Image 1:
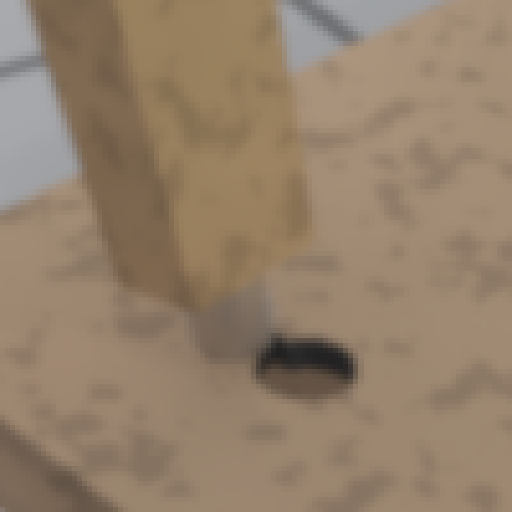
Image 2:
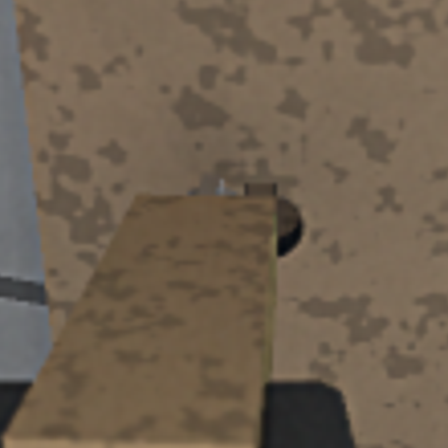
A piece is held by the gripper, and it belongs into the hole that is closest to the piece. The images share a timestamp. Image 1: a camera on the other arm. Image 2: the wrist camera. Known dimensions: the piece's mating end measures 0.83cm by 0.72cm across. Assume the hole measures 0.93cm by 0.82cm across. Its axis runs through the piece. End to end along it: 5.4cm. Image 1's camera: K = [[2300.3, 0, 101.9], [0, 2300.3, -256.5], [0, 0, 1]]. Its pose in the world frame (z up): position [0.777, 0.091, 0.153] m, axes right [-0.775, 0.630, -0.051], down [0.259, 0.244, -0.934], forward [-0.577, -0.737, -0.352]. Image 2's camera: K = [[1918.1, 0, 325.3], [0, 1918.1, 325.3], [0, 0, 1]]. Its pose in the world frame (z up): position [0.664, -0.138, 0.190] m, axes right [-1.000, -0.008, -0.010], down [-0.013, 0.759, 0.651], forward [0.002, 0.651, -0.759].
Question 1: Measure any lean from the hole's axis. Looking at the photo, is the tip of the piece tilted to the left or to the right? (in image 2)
To the right.
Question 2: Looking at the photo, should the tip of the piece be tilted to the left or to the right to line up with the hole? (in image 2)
To the left.
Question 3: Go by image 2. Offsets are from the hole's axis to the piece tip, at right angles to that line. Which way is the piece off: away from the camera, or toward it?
toward
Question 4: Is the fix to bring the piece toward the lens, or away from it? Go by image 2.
Away from the lens, 3.2 mm.
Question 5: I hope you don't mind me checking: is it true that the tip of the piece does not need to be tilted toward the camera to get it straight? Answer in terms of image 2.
No
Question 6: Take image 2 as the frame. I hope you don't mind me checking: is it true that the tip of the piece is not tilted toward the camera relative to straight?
Yes
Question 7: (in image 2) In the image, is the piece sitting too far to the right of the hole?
No
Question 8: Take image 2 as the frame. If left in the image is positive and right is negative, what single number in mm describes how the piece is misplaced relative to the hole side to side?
+4.5 mm
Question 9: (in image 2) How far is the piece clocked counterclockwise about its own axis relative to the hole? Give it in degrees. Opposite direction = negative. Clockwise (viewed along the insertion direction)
1
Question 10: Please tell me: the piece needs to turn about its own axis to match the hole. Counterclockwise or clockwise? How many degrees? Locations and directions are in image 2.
Clockwise, 1°
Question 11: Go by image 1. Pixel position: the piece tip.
[237, 347]
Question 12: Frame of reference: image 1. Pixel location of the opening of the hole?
[306, 368]
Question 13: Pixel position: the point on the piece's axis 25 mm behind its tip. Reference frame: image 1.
[168, 60]
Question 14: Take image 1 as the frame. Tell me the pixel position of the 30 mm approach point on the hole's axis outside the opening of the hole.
[298, 37]
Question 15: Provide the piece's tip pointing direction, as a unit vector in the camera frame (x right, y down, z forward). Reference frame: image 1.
[0.23, 0.95, 0.21]
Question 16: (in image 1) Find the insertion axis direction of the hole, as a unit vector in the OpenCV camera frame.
[0.05, 0.93, 0.35]
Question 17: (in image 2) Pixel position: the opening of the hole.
[260, 226]
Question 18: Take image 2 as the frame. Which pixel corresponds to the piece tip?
[216, 211]
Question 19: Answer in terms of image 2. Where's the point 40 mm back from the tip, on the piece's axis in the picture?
[159, 423]
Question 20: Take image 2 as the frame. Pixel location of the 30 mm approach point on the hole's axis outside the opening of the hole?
[248, 438]
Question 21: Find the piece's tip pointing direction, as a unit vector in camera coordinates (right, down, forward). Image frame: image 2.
[0.06, -0.47, 0.88]
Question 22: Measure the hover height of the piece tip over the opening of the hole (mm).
2.2 mm
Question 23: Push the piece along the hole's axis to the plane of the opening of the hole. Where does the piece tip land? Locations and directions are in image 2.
[217, 197]
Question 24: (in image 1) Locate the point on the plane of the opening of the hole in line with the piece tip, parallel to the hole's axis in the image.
[238, 370]
